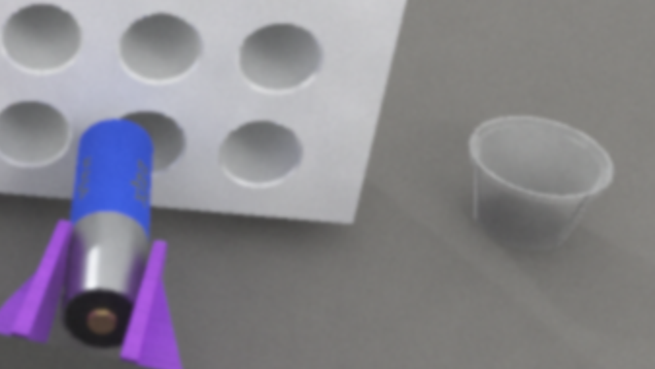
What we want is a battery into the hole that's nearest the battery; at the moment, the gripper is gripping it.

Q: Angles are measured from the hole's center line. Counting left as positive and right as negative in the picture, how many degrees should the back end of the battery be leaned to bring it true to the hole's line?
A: -4°

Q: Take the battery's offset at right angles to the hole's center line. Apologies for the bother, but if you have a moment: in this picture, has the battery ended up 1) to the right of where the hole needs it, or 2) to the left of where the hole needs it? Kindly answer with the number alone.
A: 2
